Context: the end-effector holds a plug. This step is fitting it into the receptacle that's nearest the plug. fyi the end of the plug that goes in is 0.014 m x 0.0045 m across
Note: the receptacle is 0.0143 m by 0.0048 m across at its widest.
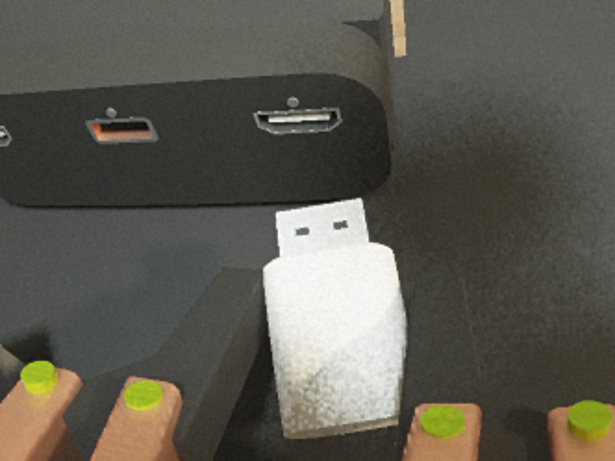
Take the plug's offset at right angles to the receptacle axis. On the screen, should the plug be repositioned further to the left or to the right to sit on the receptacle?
It should be repositioned further to the left.
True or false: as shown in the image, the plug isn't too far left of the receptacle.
True
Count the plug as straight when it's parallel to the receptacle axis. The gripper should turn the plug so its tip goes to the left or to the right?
So the tip goes to the right.
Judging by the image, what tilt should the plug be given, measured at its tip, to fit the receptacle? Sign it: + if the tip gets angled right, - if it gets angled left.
10°
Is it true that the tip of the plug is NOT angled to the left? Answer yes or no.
no
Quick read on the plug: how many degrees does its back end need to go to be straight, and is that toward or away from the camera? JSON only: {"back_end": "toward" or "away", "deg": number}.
{"back_end": "toward", "deg": 6}
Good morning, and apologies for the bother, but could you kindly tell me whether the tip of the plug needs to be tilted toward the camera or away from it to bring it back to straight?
Away
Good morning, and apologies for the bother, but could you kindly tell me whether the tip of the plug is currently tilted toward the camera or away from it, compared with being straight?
Toward
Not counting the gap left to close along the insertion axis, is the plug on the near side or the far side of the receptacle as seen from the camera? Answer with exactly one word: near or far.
far
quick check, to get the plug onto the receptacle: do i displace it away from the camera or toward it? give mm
toward the camera, 1.5 mm
